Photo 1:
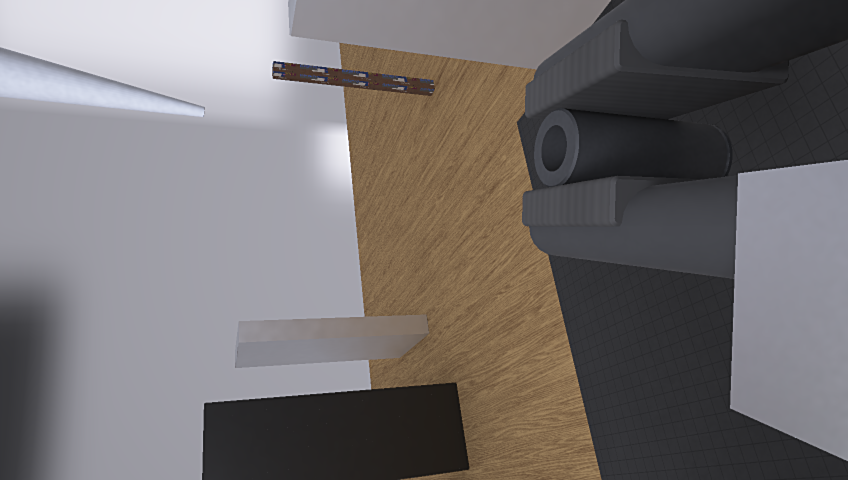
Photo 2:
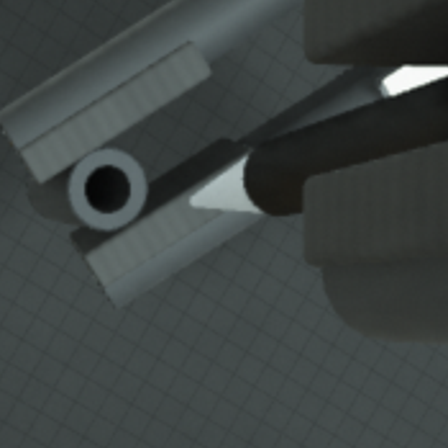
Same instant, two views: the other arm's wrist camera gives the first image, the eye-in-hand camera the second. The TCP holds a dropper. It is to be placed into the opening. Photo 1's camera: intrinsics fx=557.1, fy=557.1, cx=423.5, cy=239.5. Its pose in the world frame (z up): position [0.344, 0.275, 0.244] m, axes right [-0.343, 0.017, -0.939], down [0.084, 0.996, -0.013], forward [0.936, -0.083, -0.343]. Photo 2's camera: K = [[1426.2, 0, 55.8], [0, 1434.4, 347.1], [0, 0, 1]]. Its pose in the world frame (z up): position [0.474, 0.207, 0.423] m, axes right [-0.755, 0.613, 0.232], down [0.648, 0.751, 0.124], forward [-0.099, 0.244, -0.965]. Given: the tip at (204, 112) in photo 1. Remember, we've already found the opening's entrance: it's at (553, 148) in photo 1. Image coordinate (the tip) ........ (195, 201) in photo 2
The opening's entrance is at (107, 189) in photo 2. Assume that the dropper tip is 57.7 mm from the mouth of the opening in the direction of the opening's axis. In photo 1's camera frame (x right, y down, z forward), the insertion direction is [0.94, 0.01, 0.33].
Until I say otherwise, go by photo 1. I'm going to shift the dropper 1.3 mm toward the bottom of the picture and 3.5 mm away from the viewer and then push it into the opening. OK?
Not yet. That move goes the wrong way. Tilt the dropper's tail end 7° toward the bottom of the picture, pivoting on its tip. Shift the dropper 1.3 mm toward the bottom of the picture and 3.5 mm toward the viewer. Then push it straight in.
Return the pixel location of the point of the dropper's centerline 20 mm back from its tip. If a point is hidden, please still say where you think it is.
(46, 81)
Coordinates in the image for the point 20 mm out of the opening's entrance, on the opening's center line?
(448, 140)
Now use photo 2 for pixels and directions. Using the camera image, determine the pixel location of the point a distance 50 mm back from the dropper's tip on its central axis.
(341, 160)
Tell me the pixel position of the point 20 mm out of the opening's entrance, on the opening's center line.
(141, 192)
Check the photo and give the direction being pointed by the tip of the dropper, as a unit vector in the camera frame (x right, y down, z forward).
[-0.18, -0.02, 0.98]
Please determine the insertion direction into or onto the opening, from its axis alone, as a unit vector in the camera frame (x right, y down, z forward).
[-0.22, -0.13, 0.97]
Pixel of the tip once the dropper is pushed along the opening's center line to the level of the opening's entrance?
(86, 190)
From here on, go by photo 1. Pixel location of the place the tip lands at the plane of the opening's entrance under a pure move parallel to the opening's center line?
(544, 140)
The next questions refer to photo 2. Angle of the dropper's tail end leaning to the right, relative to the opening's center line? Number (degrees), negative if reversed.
-2
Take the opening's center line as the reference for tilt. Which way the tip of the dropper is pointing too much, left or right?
It points too much to the right.
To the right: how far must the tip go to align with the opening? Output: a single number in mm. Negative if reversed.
3.7
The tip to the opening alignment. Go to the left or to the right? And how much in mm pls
Right, 3.7 mm
